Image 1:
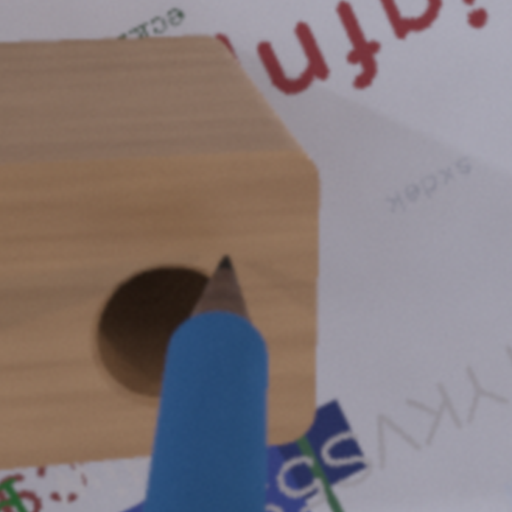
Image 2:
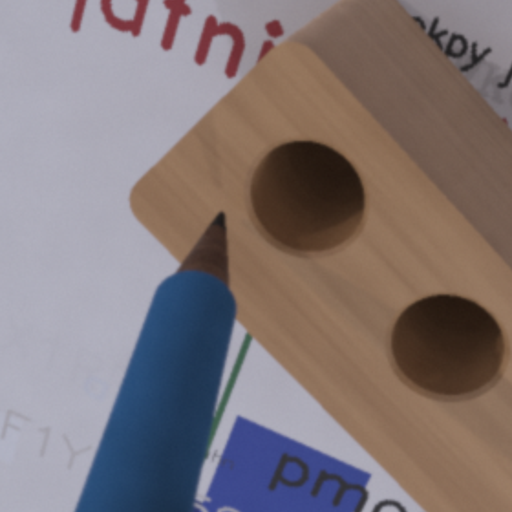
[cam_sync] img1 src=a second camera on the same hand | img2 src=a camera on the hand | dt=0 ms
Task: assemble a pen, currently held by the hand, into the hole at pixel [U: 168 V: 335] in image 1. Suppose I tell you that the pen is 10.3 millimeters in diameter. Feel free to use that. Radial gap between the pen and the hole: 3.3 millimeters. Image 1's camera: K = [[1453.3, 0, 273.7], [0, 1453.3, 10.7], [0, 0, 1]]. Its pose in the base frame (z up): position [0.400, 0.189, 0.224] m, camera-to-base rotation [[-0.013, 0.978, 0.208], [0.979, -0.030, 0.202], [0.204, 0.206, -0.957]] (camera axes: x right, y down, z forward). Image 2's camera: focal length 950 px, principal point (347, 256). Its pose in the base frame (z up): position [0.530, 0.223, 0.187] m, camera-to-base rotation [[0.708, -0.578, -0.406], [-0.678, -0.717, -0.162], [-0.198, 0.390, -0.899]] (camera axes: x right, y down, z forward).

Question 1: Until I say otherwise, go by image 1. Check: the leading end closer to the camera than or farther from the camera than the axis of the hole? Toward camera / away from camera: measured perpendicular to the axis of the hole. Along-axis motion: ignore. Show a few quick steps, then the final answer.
Image 1: leading end at (226, 259), hole at (168, 335)
Image 2: leading end at (221, 214), hole at (305, 199)
Let g be the gap along the axis, d the offset away from image 1's camera, and s the offset to the right in image 1
s ≈ 9.7 mm
In image 1 it looks -6.2 mm out along the axis: 0.43 g + 0.9 d - 0.06 s = -6.2
In image 2 it looks 8.8 mm out along the axis: 0.41 g - 0.9 d + 0.12 s = 8.8
Solving: g = 2.4 mm, d = -7.4 mm
Answer: closer

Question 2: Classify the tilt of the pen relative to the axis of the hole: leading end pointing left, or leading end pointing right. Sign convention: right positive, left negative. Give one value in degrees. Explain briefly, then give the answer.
Leading end at (226, 259)
30 mm back along its center line: (215, 385)
If it were straight, that would be at (278, 371)
The difference has a component of 64.0 px left
At about 10.21 px/mm, that's 64.0 / 10.21 = 6.3 mm
Its tail end leans asin(6.3 / 30) = 12° that way, so its leading end points right
Answer: 12

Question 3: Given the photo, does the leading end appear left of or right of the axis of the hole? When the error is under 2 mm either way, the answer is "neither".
right
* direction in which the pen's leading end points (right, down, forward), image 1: [0.00, -0.25, 0.97]
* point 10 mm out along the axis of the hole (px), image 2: (288, 224)
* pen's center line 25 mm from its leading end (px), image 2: (193, 310)
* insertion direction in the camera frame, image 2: [0.20, -0.39, 0.90]
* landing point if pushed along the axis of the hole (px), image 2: (226, 208)
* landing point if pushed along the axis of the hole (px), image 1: (222, 251)

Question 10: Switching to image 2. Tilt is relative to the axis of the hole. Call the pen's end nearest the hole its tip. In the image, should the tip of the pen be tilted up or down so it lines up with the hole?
down

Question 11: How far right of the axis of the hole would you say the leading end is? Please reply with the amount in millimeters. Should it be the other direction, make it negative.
-12.0

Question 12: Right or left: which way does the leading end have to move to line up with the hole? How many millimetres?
12.0 mm right
